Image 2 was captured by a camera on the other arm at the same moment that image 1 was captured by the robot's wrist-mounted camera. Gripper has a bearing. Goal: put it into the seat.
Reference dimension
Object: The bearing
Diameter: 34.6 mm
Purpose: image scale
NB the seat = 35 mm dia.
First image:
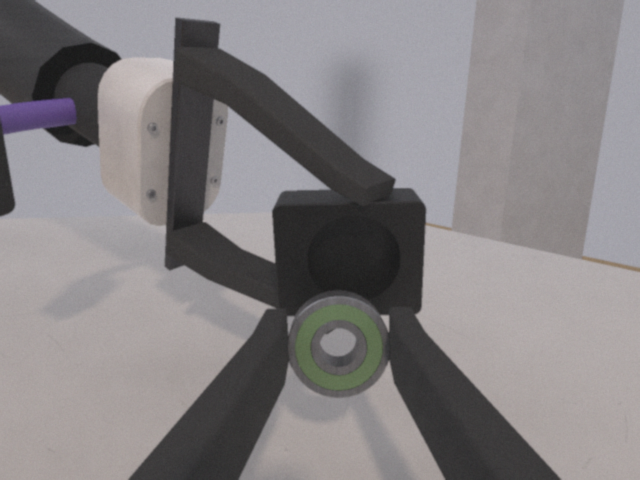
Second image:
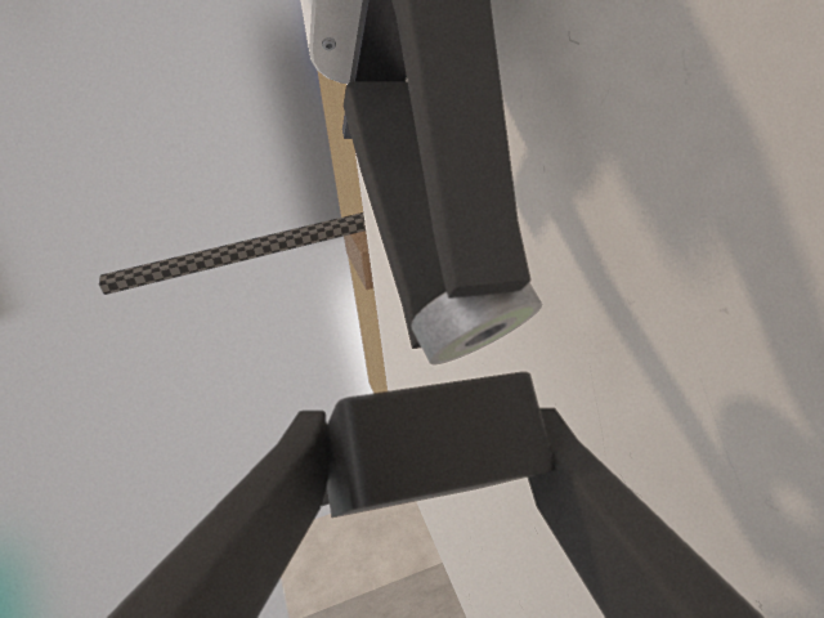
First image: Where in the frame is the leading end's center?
(337, 338)

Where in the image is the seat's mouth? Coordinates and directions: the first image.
(353, 260)

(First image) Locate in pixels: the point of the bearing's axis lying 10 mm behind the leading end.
(338, 346)

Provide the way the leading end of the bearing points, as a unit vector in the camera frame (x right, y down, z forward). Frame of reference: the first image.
[0.00, -0.07, 1.00]

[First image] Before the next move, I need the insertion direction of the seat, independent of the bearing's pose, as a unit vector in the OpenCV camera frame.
[0.03, -0.32, 0.95]

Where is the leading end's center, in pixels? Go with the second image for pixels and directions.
(486, 334)

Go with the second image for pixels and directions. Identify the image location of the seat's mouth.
(409, 410)

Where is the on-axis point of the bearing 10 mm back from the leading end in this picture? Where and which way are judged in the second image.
(469, 303)

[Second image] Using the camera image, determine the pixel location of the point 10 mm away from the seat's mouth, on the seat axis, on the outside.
(402, 373)

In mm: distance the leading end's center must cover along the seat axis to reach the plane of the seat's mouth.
16.1 mm

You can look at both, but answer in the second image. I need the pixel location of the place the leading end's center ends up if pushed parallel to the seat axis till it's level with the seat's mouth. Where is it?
(499, 391)

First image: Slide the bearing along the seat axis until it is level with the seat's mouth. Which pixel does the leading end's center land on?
(337, 316)

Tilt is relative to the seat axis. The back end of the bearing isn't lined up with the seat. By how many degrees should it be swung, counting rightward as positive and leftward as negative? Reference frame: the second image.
+15°

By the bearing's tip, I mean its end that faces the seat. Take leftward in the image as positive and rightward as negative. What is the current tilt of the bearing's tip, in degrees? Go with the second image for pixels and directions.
-15°

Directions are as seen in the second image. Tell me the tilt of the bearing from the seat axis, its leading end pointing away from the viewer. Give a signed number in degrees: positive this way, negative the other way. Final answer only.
3

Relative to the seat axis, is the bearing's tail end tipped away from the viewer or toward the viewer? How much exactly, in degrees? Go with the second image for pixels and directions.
toward, 3 deg

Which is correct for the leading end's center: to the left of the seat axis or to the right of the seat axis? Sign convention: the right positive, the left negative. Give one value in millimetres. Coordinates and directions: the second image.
24.4

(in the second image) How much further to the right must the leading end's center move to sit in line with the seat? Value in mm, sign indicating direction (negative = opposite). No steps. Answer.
-24.4

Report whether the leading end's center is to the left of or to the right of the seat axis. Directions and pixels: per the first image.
left

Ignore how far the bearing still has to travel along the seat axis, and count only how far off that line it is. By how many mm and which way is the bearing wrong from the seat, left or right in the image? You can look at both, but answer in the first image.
7.5 mm left

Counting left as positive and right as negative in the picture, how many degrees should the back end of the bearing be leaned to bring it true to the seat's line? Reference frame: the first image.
2°

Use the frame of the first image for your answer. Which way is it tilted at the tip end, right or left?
left
